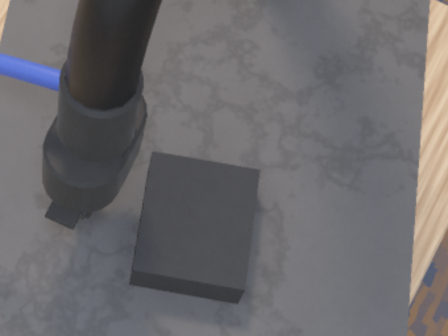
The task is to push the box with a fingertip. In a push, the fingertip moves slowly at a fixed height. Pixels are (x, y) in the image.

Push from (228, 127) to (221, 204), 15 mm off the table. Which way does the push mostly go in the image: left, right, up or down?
down

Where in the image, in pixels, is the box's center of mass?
(194, 227)

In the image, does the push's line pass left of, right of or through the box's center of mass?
Right of it

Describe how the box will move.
It slides, and turns clockwise by about 15° (seen from above).
